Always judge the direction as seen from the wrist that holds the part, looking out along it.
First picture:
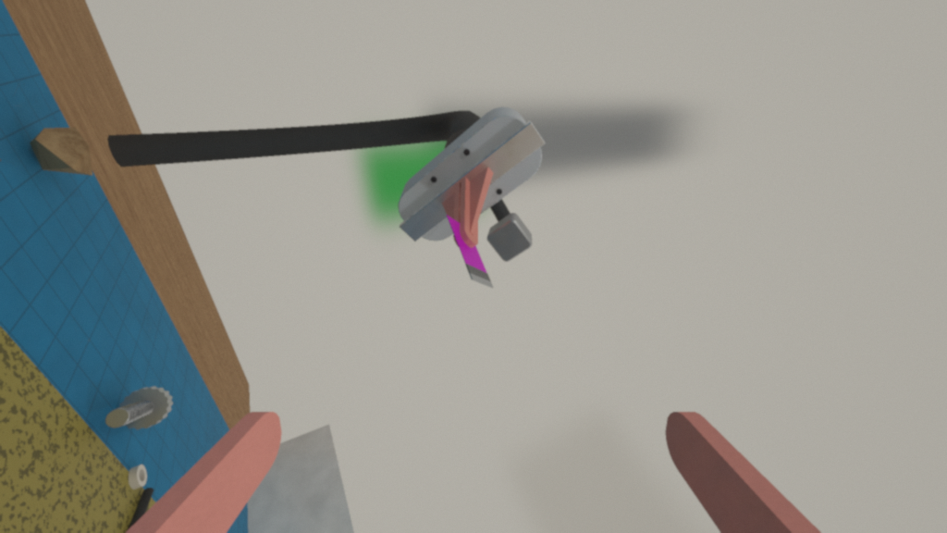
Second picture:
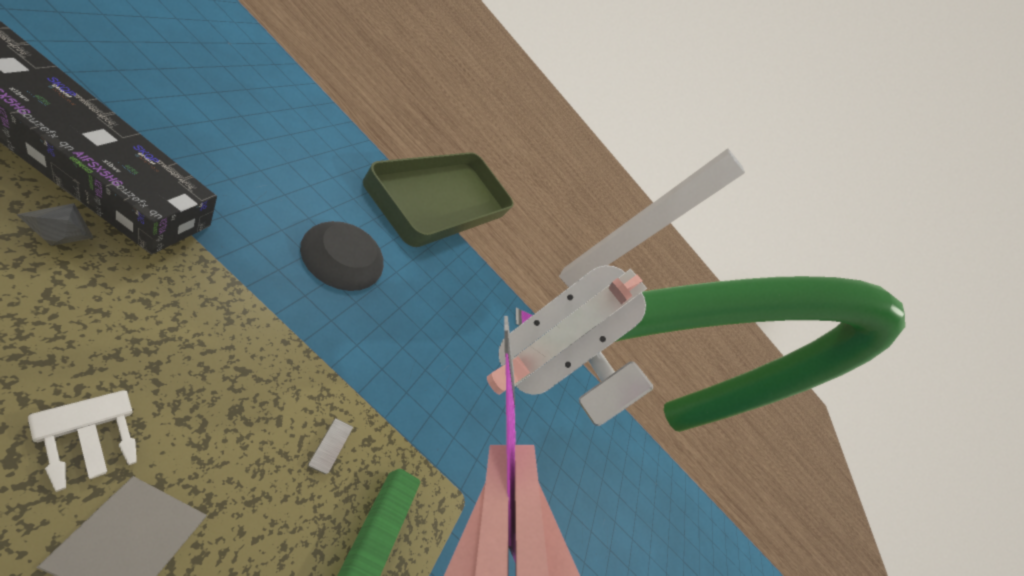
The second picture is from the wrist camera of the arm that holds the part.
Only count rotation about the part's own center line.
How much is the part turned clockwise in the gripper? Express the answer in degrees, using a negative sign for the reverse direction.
-3.5
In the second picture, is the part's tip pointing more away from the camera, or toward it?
Away
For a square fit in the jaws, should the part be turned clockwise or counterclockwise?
Clockwise
